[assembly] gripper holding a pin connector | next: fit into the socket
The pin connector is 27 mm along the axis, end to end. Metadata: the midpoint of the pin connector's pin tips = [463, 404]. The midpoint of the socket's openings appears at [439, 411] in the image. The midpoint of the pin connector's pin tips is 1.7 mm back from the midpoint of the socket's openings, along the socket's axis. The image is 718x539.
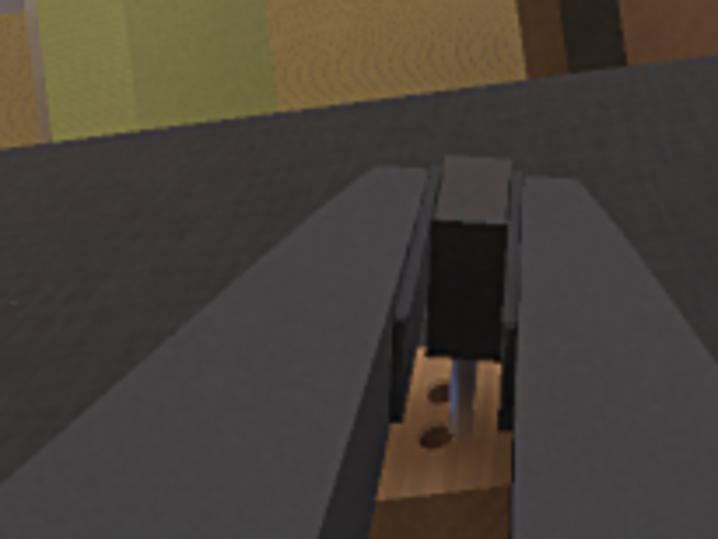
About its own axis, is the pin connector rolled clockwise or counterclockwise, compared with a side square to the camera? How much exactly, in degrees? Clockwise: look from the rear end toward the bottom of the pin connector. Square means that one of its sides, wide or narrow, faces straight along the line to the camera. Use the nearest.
clockwise, 2°

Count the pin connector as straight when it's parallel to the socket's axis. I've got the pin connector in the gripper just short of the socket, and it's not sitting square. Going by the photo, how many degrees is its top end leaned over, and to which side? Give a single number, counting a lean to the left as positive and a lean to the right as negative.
-11°

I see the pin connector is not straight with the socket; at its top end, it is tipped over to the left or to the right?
It is tipped to the right.

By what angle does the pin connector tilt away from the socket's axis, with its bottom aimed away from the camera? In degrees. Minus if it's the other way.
2

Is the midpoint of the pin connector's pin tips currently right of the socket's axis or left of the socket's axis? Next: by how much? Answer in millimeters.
right, 3 mm

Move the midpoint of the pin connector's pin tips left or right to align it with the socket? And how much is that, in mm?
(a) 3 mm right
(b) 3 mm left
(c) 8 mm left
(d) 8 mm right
b

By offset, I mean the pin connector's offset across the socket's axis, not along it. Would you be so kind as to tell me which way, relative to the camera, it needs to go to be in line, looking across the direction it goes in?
Away from the camera

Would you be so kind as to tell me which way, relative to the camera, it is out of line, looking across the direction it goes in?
Toward the camera
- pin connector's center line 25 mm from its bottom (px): [474, 200]
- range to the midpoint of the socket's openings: 15.3 cm
